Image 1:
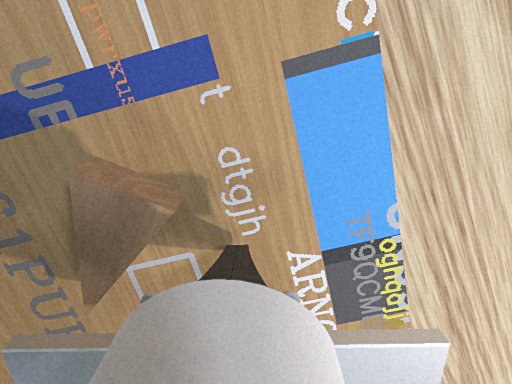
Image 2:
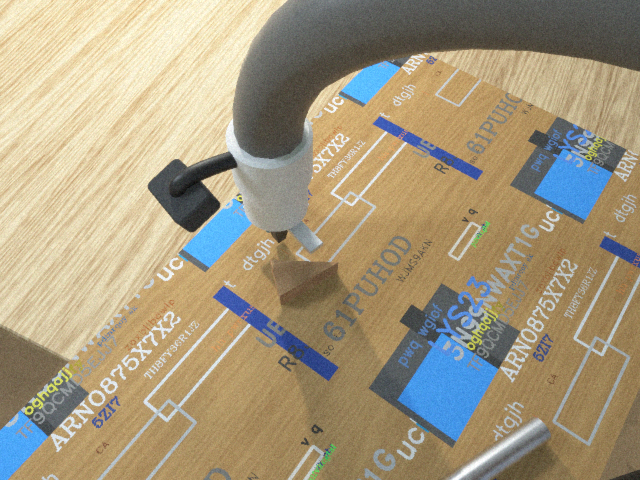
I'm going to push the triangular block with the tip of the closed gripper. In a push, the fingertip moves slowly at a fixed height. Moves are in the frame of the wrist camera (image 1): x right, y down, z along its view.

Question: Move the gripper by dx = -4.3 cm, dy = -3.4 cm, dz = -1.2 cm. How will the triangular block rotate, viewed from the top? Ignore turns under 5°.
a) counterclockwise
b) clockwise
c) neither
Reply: a

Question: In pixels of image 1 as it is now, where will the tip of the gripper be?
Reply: (132, 175)

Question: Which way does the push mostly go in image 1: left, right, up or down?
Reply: left
